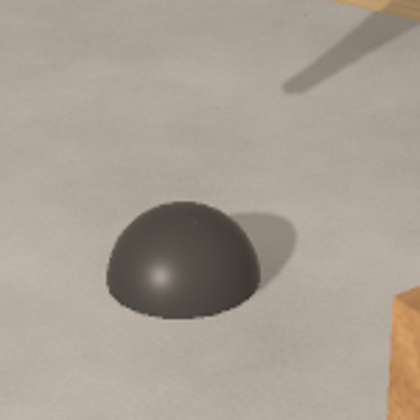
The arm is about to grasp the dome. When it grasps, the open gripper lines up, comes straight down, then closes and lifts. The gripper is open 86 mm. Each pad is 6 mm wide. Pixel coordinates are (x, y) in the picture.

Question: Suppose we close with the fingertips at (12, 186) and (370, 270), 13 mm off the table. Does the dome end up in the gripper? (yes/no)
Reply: no
